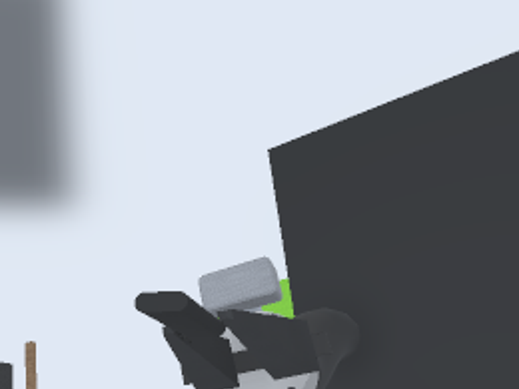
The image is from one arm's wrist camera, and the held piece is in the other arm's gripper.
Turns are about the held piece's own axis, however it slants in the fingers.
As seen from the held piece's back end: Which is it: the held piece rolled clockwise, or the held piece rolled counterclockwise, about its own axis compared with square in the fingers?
counterclockwise
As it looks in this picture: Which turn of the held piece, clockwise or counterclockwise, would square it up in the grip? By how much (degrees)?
13.8 deg counterclockwise
